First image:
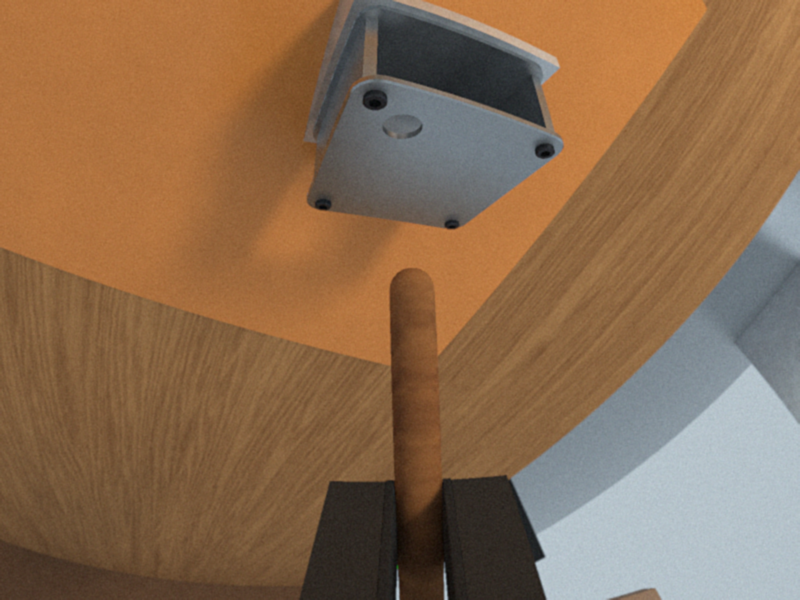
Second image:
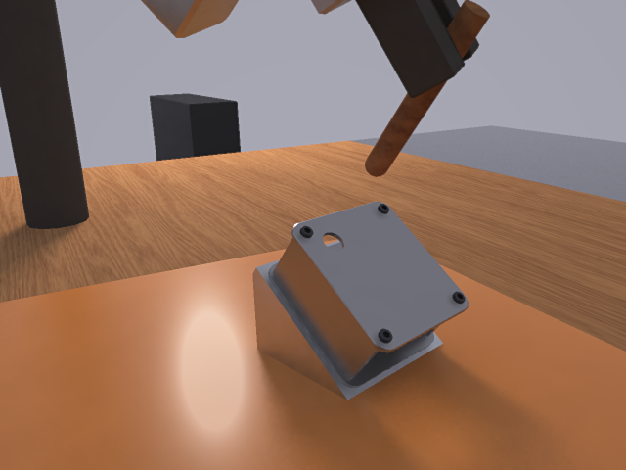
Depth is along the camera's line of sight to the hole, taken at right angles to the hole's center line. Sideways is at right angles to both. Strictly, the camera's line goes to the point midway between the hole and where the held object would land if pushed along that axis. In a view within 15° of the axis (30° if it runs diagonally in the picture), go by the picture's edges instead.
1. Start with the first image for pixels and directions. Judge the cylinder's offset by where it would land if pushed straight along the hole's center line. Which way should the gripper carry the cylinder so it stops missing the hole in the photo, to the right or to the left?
It should carry it to the left.
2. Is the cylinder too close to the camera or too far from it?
Too close
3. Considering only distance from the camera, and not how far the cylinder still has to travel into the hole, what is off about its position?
It is too close to the camera
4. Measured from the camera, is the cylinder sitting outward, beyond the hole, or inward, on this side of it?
Inward
